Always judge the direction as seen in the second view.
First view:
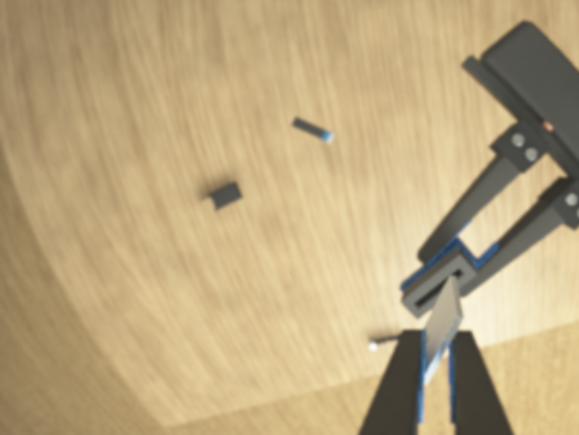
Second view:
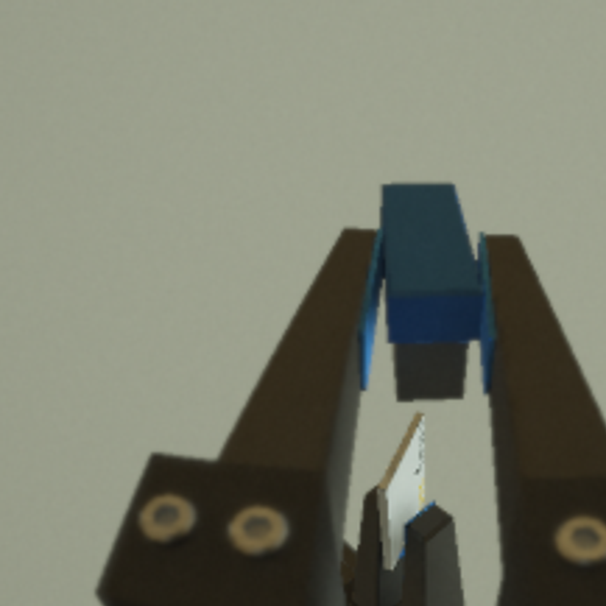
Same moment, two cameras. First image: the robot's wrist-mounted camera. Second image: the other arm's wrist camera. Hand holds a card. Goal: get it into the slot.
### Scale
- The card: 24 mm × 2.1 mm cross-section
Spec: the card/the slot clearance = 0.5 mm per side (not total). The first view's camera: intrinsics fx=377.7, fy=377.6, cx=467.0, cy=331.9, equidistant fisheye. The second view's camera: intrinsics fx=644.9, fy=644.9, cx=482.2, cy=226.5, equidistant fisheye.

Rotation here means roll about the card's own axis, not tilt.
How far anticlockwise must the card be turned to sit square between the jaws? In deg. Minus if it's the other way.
-24

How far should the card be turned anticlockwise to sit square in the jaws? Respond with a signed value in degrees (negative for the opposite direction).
-24
